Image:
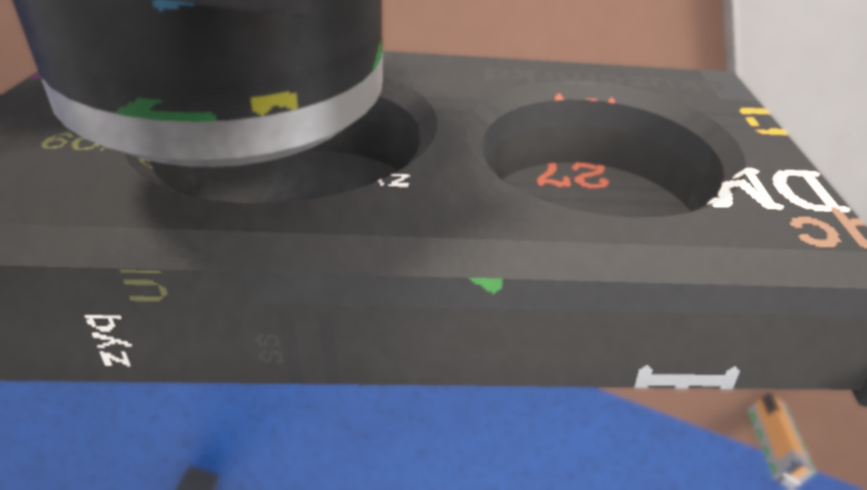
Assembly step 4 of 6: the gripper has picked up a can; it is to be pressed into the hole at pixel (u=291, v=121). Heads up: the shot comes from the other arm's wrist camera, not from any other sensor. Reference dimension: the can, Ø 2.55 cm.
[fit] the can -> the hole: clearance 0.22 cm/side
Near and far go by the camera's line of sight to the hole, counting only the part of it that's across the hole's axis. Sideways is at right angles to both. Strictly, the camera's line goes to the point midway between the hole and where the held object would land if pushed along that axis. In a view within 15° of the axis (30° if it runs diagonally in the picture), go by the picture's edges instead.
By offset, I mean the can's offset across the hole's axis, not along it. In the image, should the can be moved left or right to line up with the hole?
Right
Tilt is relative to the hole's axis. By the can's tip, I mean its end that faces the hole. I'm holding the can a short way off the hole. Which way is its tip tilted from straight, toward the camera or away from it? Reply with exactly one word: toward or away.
away
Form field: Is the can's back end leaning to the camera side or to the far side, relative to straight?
The back end leans 4° to the camera side.
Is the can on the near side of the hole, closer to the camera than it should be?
Yes
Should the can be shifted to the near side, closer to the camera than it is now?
No
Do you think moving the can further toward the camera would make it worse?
Yes
